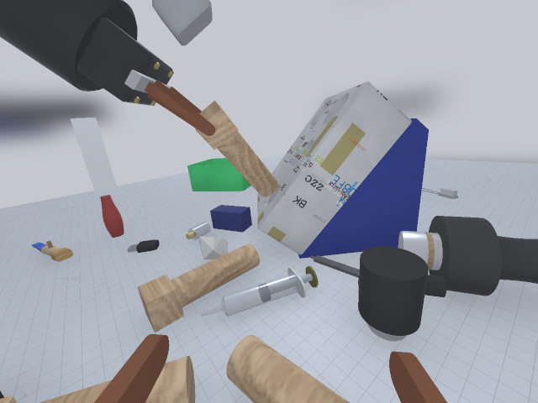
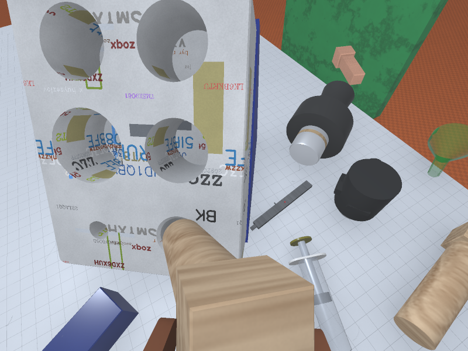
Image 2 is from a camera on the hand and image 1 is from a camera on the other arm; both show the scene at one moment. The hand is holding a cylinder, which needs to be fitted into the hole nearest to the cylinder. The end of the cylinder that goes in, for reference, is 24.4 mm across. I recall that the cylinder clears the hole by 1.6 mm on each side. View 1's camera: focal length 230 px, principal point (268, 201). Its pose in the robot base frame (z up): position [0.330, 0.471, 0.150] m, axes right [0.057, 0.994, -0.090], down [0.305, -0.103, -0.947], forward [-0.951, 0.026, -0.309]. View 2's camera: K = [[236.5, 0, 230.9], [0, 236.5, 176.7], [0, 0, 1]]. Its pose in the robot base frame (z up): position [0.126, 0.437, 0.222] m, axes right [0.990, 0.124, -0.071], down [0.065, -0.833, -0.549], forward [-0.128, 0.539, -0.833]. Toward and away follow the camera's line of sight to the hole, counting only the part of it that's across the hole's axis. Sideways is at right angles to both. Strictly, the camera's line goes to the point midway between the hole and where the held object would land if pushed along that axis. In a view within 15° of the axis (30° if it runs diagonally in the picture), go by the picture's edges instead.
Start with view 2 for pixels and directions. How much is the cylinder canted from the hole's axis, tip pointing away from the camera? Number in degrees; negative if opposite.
29
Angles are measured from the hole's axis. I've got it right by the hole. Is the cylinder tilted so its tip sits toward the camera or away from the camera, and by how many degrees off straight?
Tip away from the camera, 29°
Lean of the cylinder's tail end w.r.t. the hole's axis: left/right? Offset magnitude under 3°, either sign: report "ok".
Right
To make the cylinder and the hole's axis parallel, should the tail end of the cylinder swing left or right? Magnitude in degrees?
14° left
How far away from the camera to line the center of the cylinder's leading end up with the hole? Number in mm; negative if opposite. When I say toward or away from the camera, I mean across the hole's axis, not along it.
9
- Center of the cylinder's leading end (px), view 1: (268, 187)
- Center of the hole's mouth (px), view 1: (272, 195)
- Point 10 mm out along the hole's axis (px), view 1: (265, 190)
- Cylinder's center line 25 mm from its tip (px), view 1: (256, 173)
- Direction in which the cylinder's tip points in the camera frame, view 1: [0.50, 0.54, 0.68]
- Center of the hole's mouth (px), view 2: (179, 238)
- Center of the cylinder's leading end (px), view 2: (183, 239)
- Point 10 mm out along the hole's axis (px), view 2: (173, 247)
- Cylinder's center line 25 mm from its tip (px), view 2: (190, 251)
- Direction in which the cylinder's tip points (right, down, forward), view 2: [-0.33, 0.01, 0.94]
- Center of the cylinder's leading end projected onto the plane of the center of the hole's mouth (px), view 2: (189, 230)
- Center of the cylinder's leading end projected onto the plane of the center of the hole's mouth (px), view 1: (275, 192)
